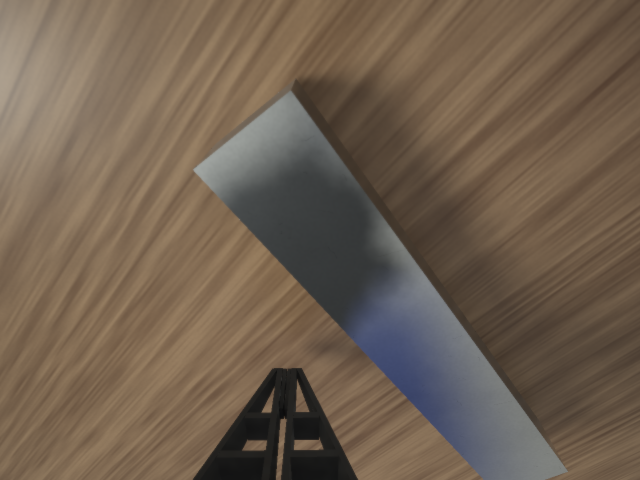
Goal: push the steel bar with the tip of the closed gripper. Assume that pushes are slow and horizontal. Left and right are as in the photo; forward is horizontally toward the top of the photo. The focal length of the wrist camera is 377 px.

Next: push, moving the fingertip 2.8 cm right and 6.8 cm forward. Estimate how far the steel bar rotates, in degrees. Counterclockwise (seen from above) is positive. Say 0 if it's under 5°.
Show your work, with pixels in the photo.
The push goes from [287, 373] to [395, 166].
In the photo, it goes mostly up.
The center of mass is at [420, 334].
The push's line passes left of the center of mass.
Pushing up, left of the center of mass, turns it clockwise.
Answer: -25

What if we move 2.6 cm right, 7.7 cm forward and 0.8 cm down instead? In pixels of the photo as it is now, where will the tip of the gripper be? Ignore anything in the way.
[385, 119]
